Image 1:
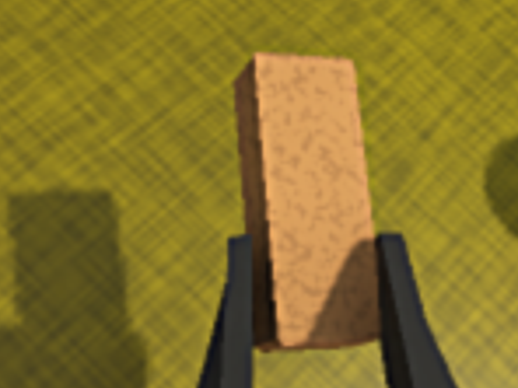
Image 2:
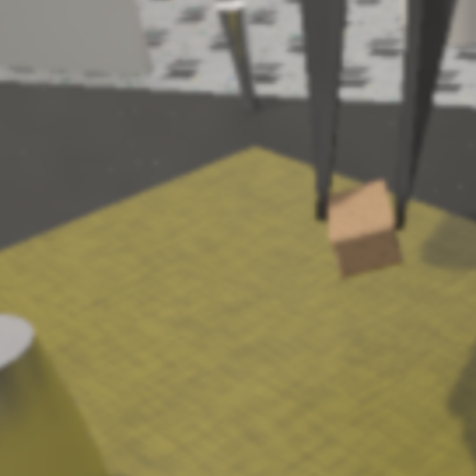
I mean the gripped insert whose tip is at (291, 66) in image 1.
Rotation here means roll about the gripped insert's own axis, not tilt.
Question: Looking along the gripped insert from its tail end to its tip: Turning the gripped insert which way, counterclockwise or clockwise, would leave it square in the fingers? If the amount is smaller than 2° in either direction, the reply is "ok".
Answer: Counterclockwise

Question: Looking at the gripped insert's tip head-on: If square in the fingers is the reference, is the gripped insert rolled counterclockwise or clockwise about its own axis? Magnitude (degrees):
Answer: Counterclockwise, 19.6°

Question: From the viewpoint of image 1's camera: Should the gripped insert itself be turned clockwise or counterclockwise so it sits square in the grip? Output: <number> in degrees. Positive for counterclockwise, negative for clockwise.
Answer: 19.6
